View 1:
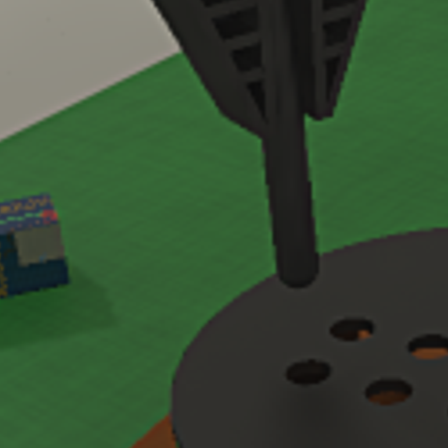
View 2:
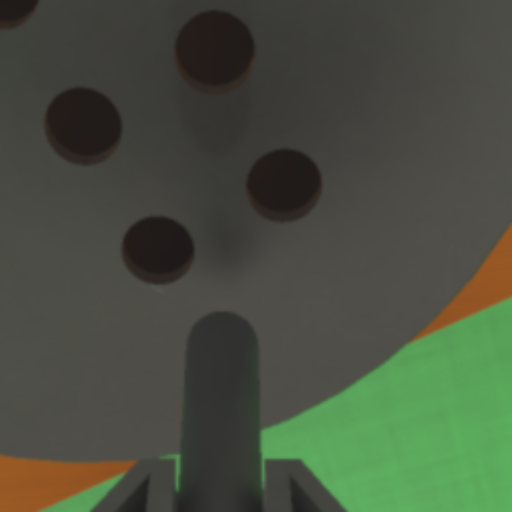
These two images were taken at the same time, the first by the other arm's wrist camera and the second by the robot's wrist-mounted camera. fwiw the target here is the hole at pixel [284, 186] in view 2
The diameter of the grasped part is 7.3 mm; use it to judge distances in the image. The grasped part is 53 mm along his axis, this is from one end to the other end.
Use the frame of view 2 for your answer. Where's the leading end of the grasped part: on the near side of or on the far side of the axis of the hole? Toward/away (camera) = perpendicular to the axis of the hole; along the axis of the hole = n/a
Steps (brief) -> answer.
View 2: leading end at [222, 330], hole at [284, 186]
View 1: leading end at [299, 285], hole at [308, 372]
Let g be the gap along the axis, d the offset away from view 2's camera, and s the offset to the right in view 2
s ≈ -6.6 mm
In view 2 it looks 13.5 mm out along the axis: 0.38 g + 0.92 d + 0.06 s = 13.5
In view 1 it looks 14.7 mm out along the axis: 0.85 g + 0.46 d - 0.27 s = 14.7
Solving: g = 9.0 mm, d = 11.4 mm
Answer: Far side
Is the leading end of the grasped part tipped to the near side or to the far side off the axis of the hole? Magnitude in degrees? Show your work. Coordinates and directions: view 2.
If it were straight, the grasped part would be seen about 28° from end-on
It's seen about 29° from end-on
Its back end leans 29 - 28 = 1° to the far side, so its leading end points to the near side
Answer: Near side, 1 degree
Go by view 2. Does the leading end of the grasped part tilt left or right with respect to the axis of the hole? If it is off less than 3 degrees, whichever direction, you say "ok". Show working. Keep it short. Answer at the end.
Leading end at [222, 330]
30 mm back along its center line: [220, 502]
If it were straight, that would be at [219, 500]
The difference has a component of 0.1 px right
At about 11.78 px/mm, that's 0.1 / 11.78 = 0.0 mm
Its back end leans asin(0.0 / 30) = 0° that way
Answer: ok
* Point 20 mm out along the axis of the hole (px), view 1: [297, 266]
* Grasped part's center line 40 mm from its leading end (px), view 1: [275, 66]
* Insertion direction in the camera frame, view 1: [0.12, 0.86, 0.50]
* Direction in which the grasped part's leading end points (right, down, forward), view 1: [0.12, 0.86, 0.49]
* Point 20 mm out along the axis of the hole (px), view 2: [290, 273]
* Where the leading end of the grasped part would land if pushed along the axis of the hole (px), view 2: [223, 289]
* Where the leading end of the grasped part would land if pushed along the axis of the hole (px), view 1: [304, 332]
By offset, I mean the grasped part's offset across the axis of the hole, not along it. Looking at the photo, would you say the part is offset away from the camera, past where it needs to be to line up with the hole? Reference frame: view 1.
Yes
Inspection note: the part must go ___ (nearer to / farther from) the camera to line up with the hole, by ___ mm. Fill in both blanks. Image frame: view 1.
Nearer to, 13.1 mm
